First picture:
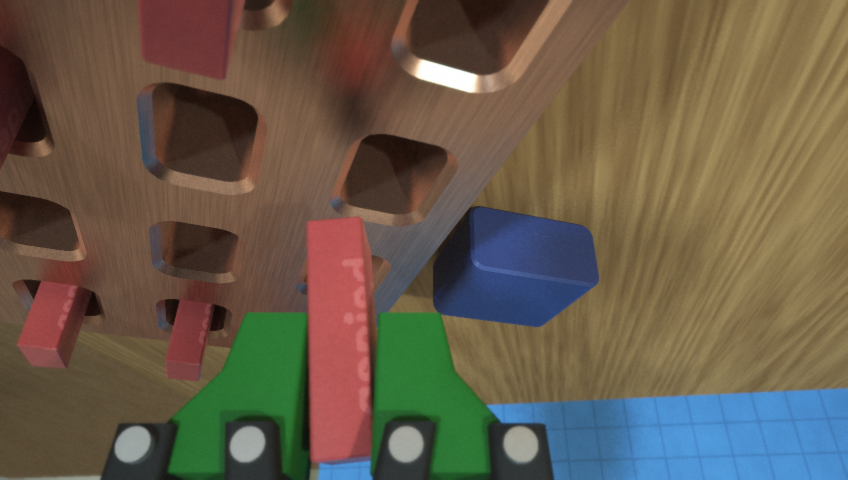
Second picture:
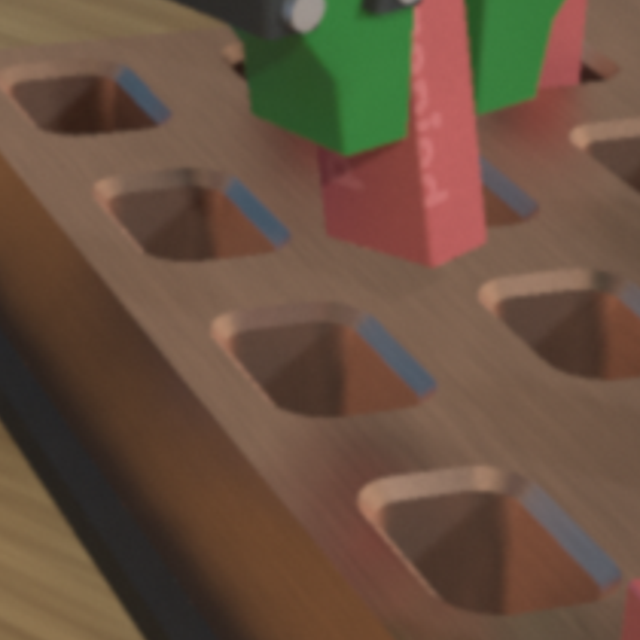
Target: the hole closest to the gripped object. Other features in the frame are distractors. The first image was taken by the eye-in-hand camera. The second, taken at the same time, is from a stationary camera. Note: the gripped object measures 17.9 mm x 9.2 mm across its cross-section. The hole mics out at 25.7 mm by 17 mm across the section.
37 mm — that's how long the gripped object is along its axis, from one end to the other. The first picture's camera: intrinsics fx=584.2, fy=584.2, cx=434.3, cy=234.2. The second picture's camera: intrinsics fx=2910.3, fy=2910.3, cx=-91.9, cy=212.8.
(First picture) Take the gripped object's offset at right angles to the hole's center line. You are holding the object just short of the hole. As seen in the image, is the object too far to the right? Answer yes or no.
No

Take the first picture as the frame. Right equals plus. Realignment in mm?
9 mm

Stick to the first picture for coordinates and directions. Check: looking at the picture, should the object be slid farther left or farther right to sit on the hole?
Farther right

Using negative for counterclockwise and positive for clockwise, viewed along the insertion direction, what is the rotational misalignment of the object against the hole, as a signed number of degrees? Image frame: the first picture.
-20°

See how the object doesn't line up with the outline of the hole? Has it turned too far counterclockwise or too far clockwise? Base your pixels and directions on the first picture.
counterclockwise

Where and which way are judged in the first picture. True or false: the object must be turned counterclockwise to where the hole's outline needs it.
False

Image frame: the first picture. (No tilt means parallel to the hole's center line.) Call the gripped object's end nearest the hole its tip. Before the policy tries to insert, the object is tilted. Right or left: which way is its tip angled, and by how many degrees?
Left, 7 degrees

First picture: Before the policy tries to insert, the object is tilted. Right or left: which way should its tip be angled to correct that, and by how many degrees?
Right, 7 degrees

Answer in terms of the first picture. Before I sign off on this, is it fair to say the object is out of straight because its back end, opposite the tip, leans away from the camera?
Yes

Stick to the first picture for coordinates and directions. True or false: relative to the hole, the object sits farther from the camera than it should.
False

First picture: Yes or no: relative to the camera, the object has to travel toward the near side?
No
